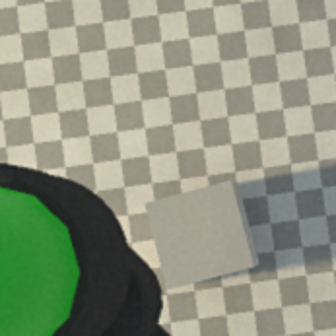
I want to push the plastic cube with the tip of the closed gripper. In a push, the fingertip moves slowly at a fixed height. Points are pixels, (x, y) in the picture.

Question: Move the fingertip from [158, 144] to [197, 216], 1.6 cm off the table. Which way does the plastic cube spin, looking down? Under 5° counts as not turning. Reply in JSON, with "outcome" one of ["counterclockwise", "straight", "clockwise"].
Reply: {"outcome": "straight"}
